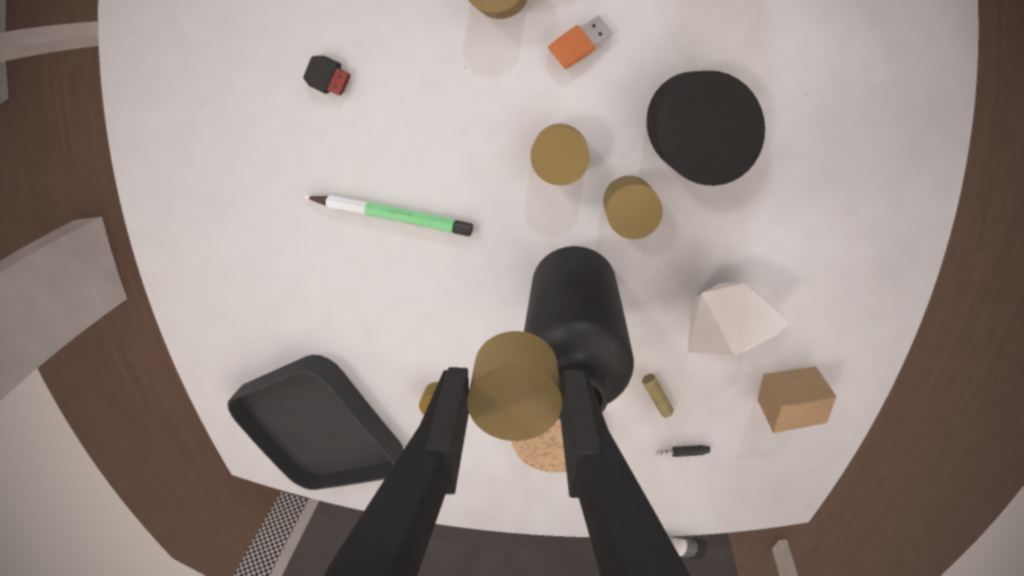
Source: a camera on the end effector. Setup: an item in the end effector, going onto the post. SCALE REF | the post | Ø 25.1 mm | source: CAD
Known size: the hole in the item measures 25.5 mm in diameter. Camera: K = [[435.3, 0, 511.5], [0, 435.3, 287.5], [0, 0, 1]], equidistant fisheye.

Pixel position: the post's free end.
(576, 401)
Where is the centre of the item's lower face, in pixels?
(515, 367)
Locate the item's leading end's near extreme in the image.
(516, 330)
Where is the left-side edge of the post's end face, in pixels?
(546, 399)
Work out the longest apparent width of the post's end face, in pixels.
60
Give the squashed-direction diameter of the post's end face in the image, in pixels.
45
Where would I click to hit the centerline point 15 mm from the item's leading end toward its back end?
(515, 391)
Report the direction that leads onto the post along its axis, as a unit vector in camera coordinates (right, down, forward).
[0.11, -0.45, 0.89]
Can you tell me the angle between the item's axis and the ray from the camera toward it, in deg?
31
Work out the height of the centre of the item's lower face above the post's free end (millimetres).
10
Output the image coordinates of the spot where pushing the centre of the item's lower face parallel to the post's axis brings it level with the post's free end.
(518, 352)
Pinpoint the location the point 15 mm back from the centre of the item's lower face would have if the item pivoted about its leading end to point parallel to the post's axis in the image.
(510, 395)
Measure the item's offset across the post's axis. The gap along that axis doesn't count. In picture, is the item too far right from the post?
No
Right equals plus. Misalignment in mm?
-24 mm
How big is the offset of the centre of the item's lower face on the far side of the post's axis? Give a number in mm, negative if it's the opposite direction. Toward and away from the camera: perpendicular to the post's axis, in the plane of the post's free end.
-23
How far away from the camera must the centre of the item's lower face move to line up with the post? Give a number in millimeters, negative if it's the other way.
+23
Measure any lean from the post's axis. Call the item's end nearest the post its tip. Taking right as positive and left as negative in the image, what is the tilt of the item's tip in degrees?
-5°
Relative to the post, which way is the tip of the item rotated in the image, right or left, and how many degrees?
Left, 5 degrees
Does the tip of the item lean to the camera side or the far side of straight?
It leans to the far side, by 6°.
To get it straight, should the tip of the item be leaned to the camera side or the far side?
Lean it 6° to the camera side.
